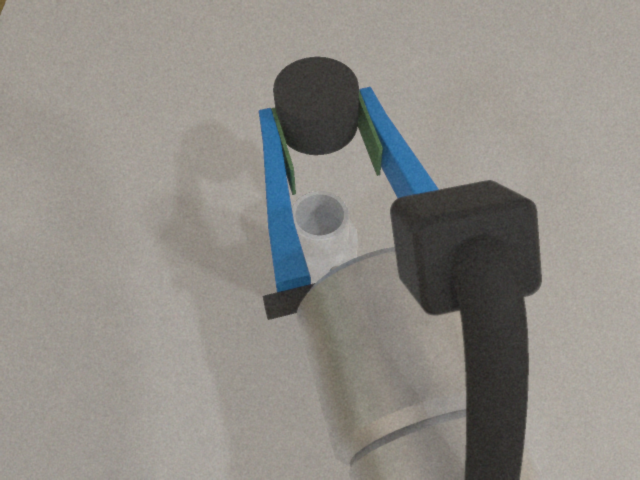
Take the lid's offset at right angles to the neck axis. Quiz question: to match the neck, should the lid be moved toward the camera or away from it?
Toward it
